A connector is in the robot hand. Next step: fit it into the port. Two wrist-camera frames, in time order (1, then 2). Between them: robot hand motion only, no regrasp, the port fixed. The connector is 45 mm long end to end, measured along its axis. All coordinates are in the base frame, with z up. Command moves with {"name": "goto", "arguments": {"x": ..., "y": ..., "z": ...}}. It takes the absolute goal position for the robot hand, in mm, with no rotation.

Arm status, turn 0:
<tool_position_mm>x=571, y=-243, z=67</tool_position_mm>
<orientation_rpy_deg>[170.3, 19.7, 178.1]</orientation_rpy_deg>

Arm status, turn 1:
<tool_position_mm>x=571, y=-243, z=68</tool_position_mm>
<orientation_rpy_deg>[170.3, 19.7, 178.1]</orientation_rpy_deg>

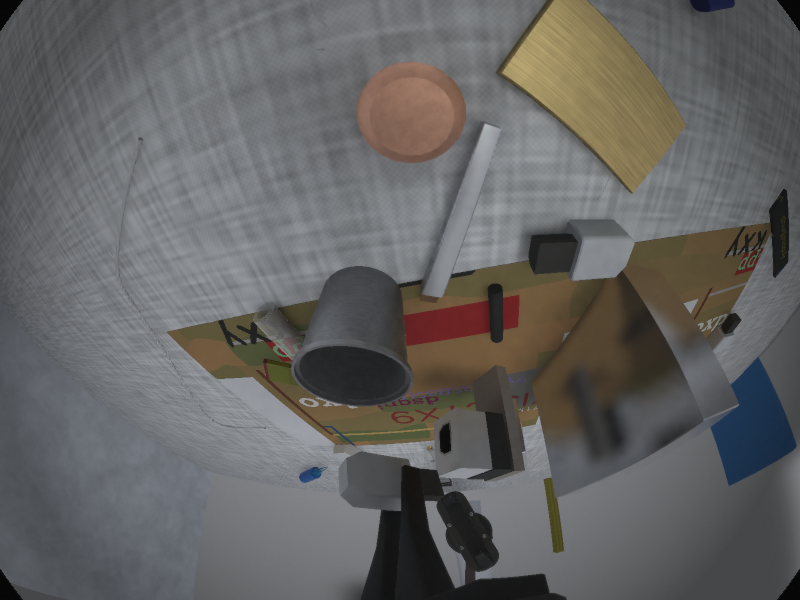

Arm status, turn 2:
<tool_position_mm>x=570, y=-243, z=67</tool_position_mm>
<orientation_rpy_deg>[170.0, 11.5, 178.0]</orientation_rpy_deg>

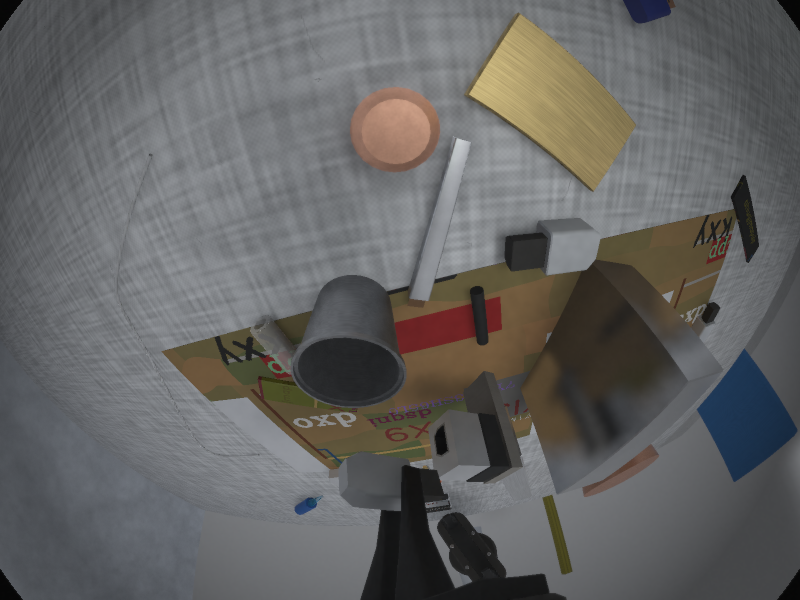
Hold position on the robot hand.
{"name": "goto", "arguments": {"x": 570, "y": -243, "z": 67}}
